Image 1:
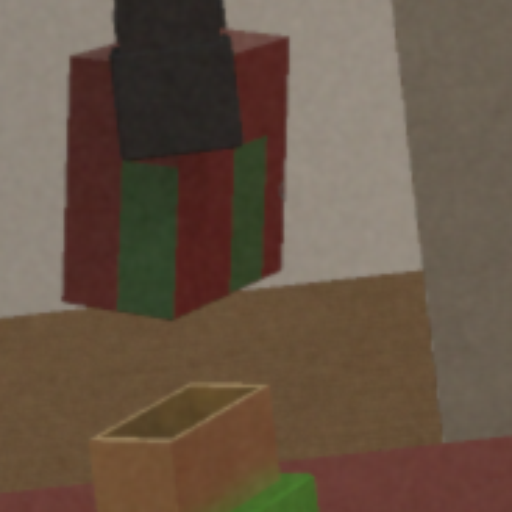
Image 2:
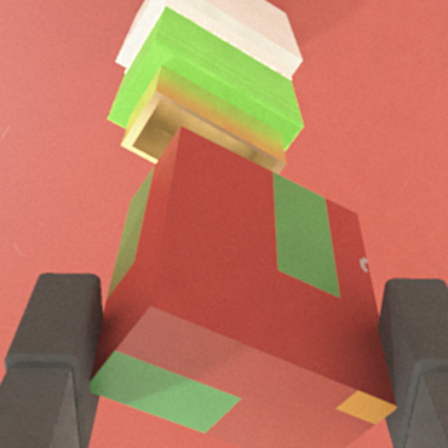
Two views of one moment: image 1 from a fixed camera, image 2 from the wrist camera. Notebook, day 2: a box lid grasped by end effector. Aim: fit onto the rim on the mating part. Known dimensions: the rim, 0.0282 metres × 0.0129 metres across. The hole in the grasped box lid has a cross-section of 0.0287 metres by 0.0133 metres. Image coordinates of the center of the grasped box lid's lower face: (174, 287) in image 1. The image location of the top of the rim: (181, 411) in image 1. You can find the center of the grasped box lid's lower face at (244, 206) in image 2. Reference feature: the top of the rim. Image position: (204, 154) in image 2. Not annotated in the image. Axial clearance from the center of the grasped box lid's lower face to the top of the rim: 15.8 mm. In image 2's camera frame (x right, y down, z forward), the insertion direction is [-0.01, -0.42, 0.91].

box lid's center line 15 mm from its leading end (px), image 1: (178, 181)
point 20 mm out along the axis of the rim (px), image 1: (164, 268)
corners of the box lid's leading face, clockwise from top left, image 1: (61, 303), (175, 255), (282, 271), (173, 321)
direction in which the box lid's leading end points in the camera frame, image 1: [-0.03, 1.00, 0.03]
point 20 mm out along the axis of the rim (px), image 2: (201, 214)
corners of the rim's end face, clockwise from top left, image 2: (155, 90), (286, 163), (249, 213), (121, 145)
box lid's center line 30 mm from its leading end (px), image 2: (241, 366)
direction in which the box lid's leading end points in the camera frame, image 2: [0.03, -0.55, 0.84]
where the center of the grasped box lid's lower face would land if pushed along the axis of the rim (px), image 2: (241, 160)
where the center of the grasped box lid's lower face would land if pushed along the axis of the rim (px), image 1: (187, 398)
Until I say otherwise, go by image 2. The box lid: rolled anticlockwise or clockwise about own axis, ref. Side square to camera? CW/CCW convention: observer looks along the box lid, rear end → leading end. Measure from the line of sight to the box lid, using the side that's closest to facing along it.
clockwise
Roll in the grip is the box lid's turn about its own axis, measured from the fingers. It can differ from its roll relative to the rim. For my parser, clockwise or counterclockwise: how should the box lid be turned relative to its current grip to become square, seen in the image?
counterclockwise
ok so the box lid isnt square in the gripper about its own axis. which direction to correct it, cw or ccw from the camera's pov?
ccw
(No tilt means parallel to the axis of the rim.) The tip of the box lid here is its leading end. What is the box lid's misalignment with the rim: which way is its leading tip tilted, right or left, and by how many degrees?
Right, 2 degrees
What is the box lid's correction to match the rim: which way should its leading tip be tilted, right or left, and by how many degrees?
Left, 2 degrees
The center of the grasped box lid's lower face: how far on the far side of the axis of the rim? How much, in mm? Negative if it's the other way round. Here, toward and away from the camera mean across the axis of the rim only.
1.2
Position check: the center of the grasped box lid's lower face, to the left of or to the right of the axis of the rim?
right
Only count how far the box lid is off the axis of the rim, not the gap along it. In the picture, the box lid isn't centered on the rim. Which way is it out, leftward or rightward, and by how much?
Rightward, 6.8 mm
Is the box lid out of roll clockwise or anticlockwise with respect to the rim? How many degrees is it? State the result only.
anticlockwise, 1°
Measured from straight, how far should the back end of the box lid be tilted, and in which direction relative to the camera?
8°, toward the camera
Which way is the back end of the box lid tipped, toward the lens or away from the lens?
Away from the lens
